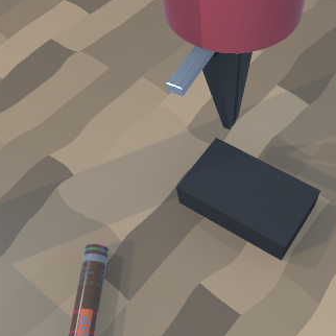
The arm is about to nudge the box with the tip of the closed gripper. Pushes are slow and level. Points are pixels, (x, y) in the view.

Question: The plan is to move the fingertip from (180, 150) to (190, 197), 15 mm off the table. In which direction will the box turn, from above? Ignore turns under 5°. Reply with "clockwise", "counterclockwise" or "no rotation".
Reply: counterclockwise
